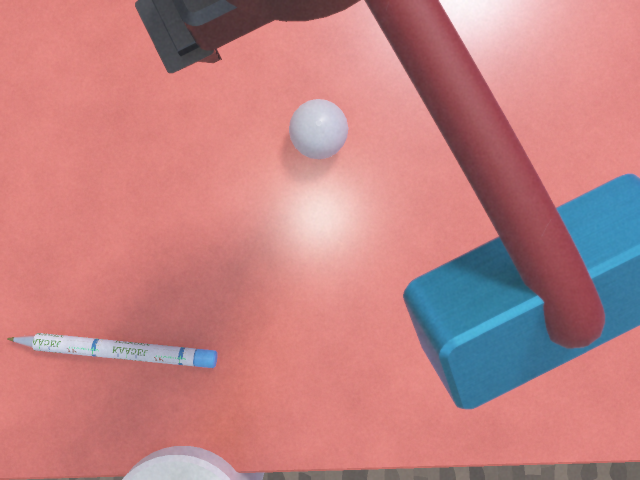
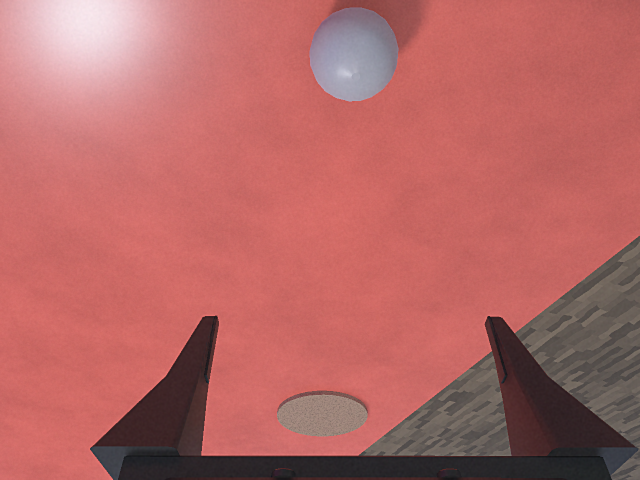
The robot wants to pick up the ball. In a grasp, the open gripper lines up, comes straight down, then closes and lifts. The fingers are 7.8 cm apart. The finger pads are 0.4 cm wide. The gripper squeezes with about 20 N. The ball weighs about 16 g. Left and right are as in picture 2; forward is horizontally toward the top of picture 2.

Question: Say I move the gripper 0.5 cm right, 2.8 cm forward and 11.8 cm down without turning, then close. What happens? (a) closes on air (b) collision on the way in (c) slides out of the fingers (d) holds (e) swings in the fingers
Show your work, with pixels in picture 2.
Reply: Open fingertips: (261, 49) and (448, 49)
Their height above the table: 1.8 cm
Way in: clear.
The fingers overlap it by 1.9 cm from their tips.
Width at the pads: 3.6 cm
Once gripped, the pads press on it head-on.
Weight: about 16 g
Center of mass: (353, 55), 0.3 cm horizontally from the middle of where it's gripped
The pads can hold that.
Answer: d

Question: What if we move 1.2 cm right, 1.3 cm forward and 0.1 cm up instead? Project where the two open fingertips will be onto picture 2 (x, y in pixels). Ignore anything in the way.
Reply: (254, 292) and (542, 293)

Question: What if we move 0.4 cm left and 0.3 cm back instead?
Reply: (204, 324) and (468, 325)

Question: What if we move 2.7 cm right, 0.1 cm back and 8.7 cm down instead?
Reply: (312, 148) and (500, 149)

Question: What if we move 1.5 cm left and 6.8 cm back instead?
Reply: (204, 424) and (406, 424)
